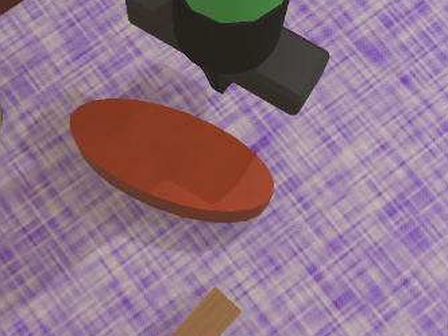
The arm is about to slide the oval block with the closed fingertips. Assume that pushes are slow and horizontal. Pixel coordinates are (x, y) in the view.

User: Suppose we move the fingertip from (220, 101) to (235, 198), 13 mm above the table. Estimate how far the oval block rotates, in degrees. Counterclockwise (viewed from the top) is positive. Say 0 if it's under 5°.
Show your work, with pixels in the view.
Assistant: In the view, it goes mostly down.
The center of mass is at (171, 161).
The push's line passes right of the center of mass.
Pushing down, right of the center of mass, turns it clockwise.
Answer: -28
